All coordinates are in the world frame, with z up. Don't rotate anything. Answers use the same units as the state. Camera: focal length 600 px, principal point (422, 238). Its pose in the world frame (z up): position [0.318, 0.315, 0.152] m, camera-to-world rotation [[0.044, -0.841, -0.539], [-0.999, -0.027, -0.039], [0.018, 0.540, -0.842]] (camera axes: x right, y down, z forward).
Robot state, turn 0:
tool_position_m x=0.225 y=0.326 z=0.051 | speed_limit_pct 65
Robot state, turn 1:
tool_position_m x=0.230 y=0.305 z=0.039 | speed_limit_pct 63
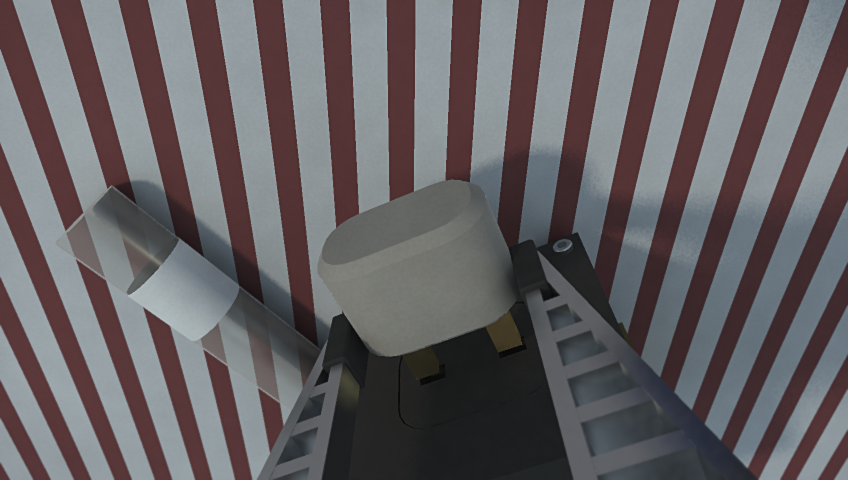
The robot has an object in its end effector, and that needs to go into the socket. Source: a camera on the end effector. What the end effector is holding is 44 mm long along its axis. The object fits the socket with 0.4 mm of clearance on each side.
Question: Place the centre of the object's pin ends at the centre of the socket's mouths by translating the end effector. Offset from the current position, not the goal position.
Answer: x=-0.002 y=-0.001 z=-0.001
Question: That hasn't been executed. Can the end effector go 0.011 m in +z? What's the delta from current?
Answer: x=0.000 y=0.000 z=0.011
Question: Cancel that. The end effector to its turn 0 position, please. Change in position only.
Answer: x=-0.005 y=0.021 z=0.012
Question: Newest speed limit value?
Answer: 63%
